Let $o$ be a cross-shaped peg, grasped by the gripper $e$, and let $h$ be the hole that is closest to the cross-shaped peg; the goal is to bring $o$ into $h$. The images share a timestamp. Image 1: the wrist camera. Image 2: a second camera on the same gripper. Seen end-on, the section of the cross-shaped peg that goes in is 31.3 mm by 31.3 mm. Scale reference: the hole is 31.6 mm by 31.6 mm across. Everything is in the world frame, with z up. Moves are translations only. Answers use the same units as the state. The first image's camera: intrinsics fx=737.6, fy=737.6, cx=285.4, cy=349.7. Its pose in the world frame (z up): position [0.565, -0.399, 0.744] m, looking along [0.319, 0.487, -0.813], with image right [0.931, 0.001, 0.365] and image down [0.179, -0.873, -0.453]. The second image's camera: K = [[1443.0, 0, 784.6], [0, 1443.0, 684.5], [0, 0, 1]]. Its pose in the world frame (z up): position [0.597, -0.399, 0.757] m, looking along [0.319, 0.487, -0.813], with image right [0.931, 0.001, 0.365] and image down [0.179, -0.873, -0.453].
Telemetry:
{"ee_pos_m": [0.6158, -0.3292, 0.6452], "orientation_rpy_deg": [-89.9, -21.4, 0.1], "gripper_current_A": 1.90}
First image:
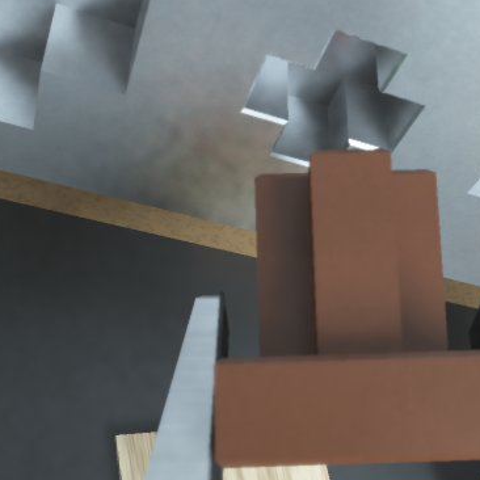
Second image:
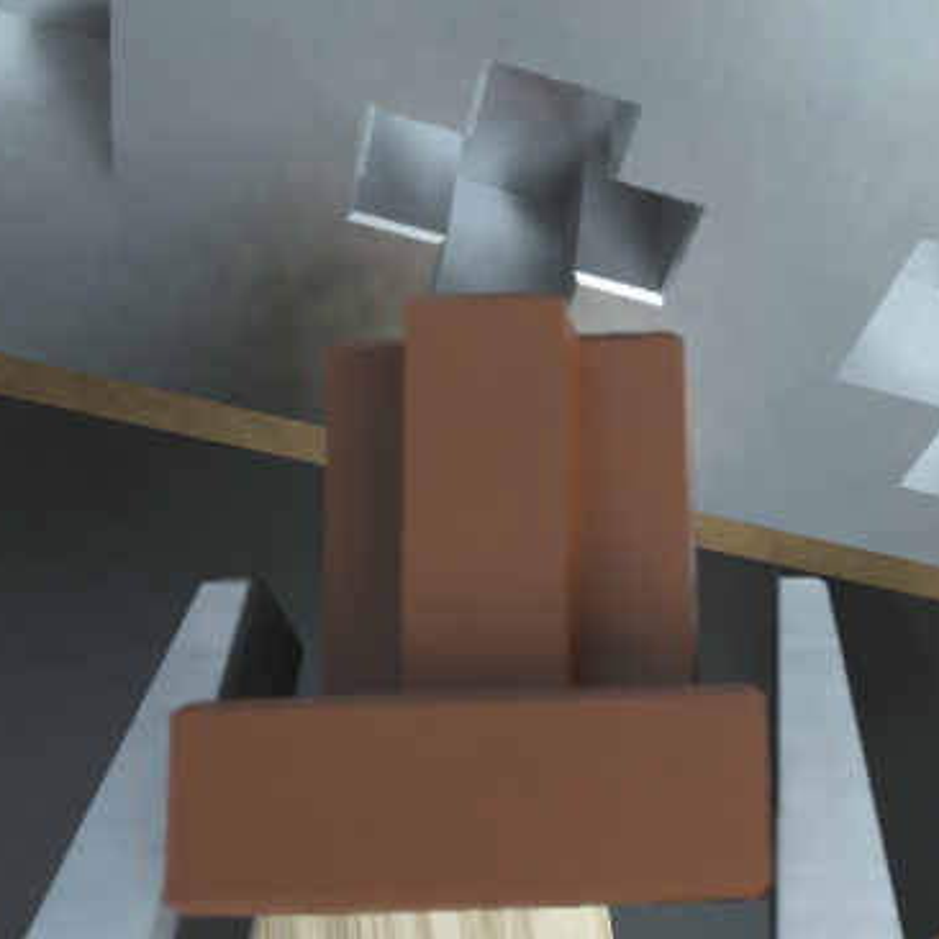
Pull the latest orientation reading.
[-89.9, -21.4, 0.1]

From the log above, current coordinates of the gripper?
[0.6158, -0.3292, 0.6452]

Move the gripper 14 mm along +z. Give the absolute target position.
[0.6158, -0.3292, 0.6592]
